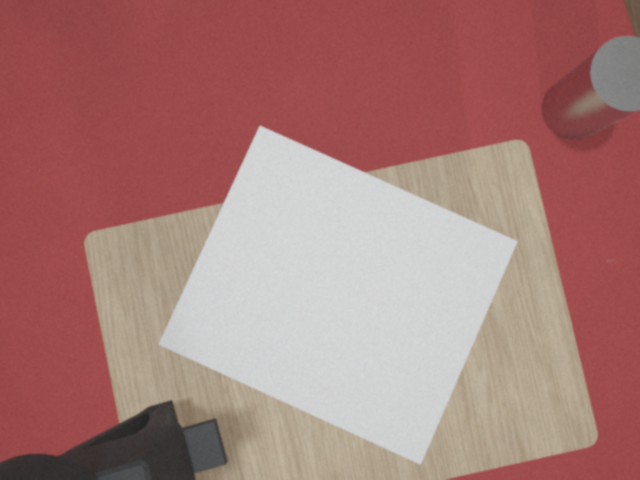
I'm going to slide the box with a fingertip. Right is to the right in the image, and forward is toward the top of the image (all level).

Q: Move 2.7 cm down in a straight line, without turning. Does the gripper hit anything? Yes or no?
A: No
